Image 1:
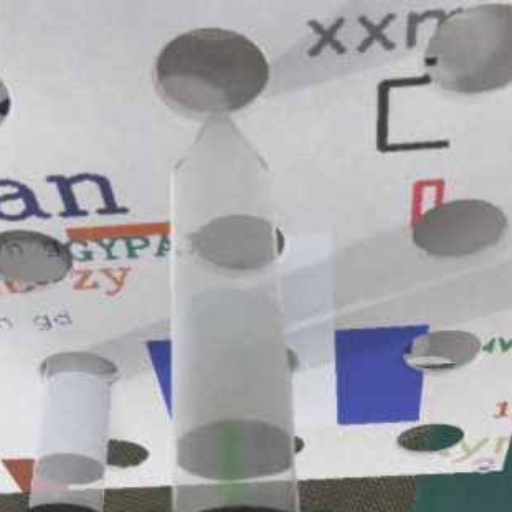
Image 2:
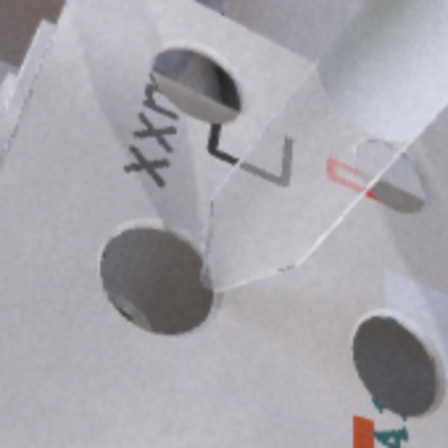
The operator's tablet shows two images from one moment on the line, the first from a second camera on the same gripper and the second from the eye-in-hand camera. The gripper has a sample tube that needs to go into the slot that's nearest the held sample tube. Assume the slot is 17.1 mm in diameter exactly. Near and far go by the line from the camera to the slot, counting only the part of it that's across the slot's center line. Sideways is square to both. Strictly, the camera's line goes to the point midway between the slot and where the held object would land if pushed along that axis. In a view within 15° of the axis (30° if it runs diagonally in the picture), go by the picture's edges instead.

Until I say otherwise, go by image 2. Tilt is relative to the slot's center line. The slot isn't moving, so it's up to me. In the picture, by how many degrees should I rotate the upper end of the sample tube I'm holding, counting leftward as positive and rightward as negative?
-3°
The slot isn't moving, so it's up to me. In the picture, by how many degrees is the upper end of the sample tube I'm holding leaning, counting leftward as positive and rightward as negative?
3°
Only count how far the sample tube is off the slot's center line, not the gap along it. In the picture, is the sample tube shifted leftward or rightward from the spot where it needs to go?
It's shifted rightward.
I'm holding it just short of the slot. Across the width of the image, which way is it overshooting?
To the right.
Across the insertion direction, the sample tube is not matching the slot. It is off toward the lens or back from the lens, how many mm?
Back from the lens, 3.0 mm.
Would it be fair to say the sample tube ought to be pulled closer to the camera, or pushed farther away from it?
pulled
